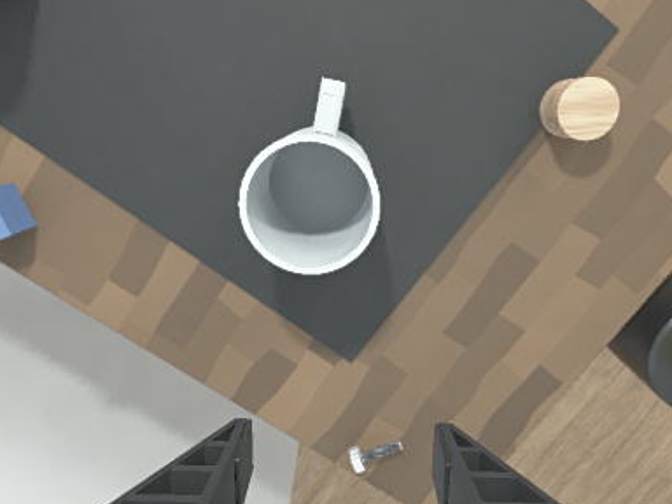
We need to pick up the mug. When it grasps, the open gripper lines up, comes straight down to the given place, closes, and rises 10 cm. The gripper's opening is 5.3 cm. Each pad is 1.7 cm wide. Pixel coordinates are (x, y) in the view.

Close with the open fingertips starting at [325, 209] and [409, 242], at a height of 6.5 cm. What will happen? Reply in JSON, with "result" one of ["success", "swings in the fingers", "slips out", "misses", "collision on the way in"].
{"result": "success"}
